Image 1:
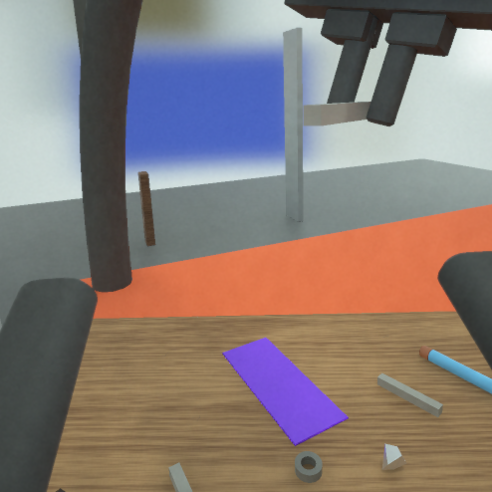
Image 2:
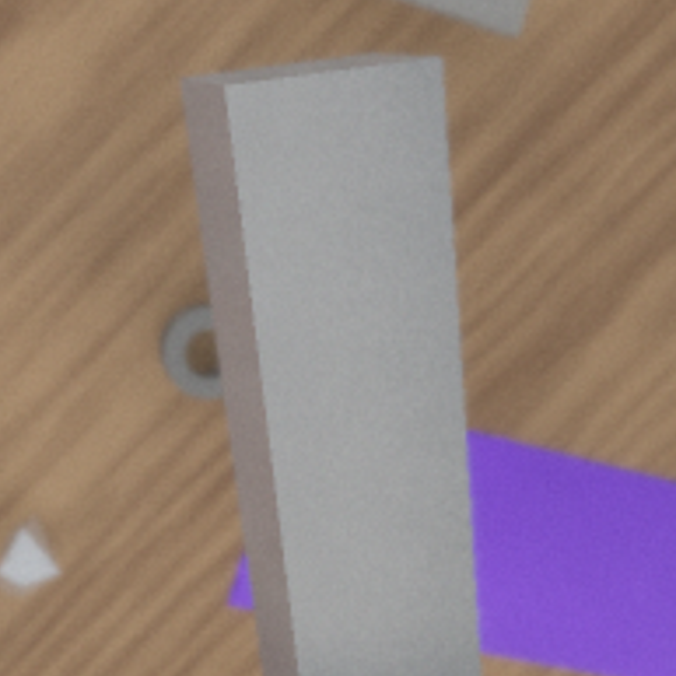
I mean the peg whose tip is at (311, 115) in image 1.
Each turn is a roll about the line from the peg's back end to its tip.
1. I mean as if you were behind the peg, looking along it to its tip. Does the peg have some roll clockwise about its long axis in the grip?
yes
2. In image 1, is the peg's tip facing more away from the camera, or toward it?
toward
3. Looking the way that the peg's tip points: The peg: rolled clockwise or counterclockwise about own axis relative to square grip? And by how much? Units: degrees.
clockwise, 11°
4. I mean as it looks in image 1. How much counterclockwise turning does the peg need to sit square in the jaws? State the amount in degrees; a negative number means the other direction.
-11
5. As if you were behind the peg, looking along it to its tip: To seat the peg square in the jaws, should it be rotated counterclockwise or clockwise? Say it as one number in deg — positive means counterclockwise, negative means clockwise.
+11
